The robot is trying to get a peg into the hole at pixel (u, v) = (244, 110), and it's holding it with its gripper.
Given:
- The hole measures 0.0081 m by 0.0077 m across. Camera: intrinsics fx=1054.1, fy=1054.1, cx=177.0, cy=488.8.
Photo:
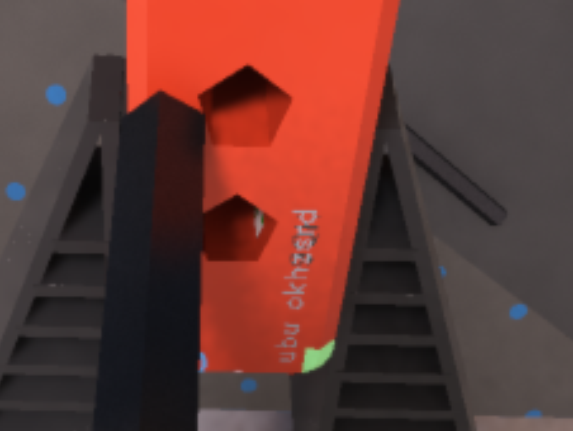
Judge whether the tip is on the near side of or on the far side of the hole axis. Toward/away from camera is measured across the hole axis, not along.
far side
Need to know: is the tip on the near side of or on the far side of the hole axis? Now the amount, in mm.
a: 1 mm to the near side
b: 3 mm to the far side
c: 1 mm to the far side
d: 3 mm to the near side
c
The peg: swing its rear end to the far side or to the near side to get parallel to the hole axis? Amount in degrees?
near side, 6°
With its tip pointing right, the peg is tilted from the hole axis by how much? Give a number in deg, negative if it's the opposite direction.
1
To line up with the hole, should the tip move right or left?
right
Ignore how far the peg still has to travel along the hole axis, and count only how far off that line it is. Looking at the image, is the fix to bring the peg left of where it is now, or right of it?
The fix is to bring it right.
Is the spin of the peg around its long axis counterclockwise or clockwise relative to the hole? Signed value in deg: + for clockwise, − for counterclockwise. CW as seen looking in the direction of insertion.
-6
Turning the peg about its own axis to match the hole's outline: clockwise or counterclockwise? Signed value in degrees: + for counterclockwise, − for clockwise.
-6
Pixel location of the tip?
[164, 126]
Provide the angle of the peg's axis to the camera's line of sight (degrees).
38°
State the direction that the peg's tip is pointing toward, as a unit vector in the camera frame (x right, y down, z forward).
[0.03, -0.83, 0.55]
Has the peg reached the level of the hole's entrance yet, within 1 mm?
yes
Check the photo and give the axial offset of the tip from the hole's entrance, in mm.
0 mm
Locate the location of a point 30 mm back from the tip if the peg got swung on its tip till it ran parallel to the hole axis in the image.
[157, 373]
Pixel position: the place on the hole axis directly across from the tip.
[244, 114]
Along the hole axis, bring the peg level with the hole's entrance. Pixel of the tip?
[164, 122]
